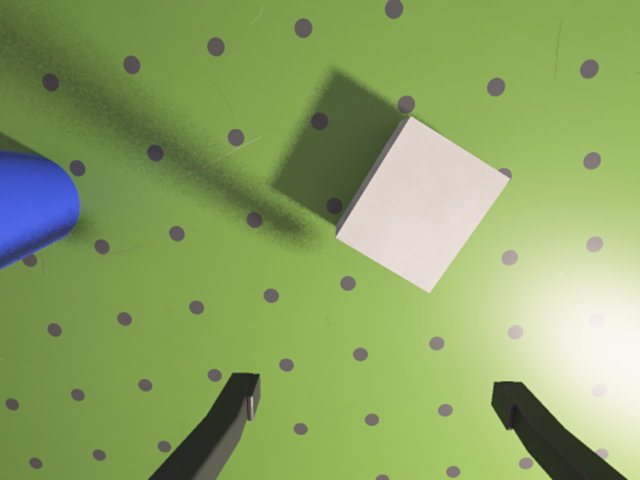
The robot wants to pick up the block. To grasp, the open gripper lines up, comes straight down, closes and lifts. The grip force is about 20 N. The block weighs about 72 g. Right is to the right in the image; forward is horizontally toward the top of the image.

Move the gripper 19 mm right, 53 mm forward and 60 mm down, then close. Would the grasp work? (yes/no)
yes

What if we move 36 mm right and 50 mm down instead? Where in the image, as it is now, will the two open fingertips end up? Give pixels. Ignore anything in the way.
[350, 327] and [526, 332]

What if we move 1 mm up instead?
[260, 386] and [492, 394]
